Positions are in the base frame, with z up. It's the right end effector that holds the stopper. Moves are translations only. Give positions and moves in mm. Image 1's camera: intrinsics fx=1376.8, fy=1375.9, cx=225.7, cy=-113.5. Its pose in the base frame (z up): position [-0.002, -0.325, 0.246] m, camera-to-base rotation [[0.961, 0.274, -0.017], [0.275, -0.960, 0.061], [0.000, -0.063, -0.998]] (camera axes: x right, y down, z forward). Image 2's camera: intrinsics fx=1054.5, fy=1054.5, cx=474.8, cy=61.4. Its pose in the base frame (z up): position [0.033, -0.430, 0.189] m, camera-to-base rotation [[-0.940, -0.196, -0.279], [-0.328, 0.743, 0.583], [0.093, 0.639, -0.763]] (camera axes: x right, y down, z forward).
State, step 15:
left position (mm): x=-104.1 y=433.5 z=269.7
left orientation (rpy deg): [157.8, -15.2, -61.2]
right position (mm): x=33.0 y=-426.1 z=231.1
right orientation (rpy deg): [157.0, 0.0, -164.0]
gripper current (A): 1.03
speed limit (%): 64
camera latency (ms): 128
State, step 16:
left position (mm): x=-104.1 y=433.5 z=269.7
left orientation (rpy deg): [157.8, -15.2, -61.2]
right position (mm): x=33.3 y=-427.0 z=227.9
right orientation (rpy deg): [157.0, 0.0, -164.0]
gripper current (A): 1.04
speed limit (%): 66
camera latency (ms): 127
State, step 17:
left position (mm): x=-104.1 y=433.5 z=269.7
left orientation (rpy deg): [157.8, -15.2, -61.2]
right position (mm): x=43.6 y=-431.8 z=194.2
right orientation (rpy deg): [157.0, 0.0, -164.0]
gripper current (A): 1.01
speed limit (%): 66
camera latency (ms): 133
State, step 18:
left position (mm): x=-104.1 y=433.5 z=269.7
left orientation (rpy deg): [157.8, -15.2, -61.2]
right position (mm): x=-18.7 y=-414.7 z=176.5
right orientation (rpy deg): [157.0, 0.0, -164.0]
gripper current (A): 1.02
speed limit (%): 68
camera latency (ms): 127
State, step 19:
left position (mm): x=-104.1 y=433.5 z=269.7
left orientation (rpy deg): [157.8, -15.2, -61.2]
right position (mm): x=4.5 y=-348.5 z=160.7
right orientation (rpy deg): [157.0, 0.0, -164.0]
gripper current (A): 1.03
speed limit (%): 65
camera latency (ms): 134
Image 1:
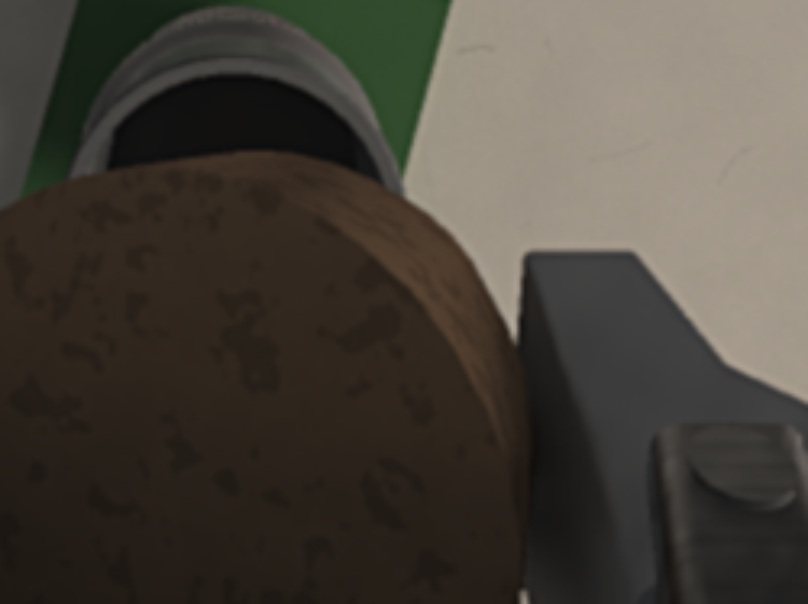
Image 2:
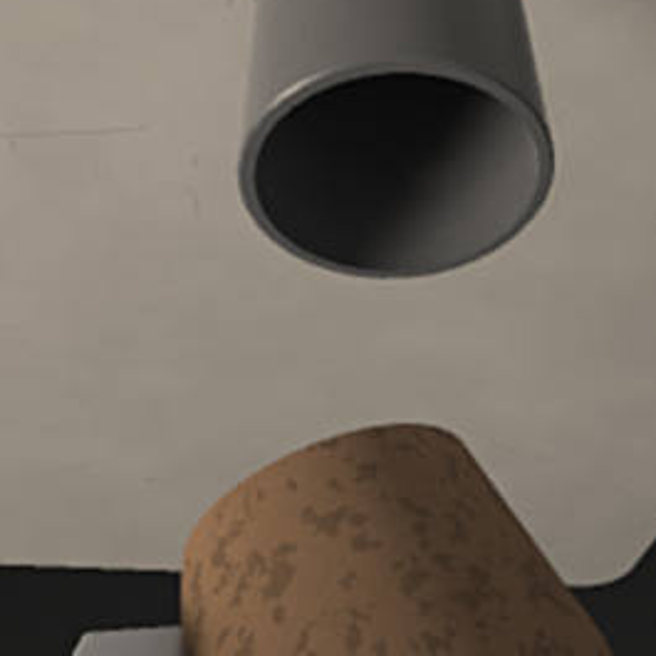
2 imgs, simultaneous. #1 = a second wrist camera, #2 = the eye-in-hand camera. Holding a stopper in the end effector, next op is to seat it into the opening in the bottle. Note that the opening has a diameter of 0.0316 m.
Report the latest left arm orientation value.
[157.8, -15.2, -61.2]

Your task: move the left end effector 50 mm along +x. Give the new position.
x=-54.1 y=433.5 z=269.7
